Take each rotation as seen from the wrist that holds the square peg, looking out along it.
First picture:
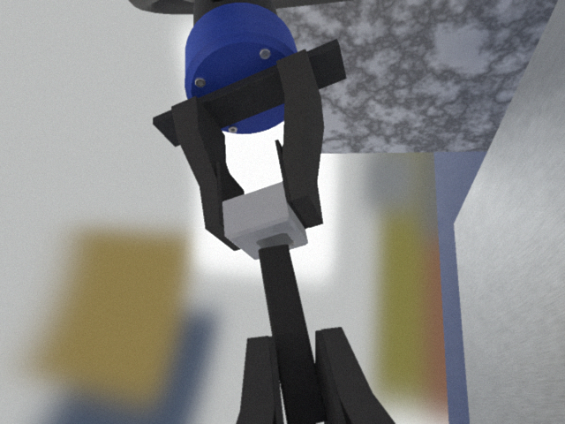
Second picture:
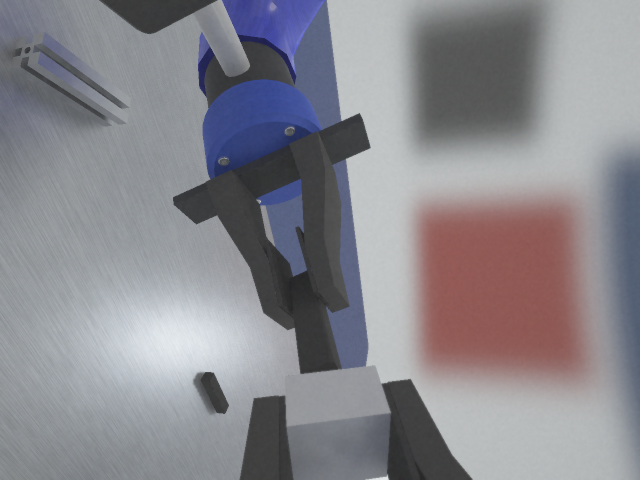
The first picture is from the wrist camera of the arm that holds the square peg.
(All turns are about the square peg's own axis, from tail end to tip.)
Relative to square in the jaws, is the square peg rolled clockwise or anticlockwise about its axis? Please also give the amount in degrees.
clockwise, 0.1 deg
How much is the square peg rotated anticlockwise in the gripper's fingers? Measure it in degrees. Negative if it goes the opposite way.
-0.1
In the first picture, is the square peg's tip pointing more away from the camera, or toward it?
away
